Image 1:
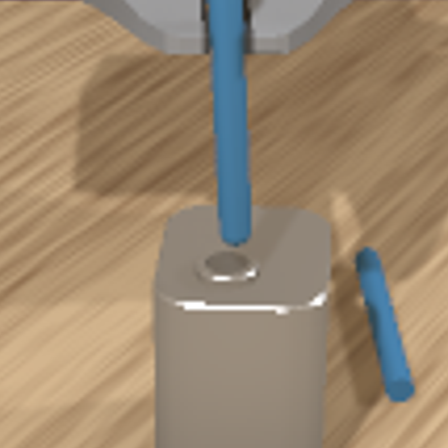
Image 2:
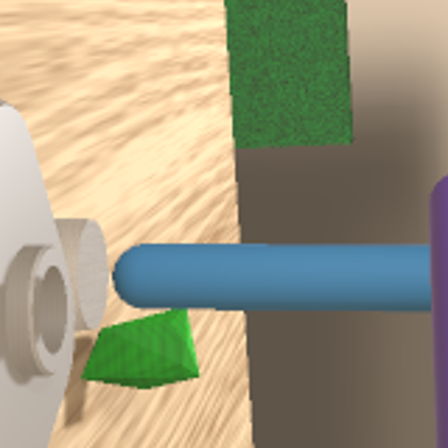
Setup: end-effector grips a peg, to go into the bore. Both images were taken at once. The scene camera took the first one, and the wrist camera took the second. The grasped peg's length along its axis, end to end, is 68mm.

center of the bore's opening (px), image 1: (227, 262)
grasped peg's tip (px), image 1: (236, 243)
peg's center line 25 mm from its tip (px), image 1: (231, 143)
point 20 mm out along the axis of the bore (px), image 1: (227, 185)
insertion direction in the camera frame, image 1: [-0.05, 0.90, 0.44]
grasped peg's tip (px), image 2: (113, 276)
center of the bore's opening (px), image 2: (53, 309)
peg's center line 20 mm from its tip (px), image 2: (293, 277)
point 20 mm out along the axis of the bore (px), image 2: (233, 302)
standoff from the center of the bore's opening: 6.6 mm
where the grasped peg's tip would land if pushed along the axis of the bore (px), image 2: (55, 278)
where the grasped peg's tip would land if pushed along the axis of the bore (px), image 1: (235, 269)
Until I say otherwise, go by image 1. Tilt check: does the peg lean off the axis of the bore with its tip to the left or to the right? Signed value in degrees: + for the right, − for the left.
2.8
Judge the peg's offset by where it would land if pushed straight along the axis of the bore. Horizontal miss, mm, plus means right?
2.0 mm
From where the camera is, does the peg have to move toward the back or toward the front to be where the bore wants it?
back
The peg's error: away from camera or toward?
Toward the camera.
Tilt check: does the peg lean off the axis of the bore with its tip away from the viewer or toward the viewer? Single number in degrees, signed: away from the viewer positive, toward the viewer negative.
-0.8
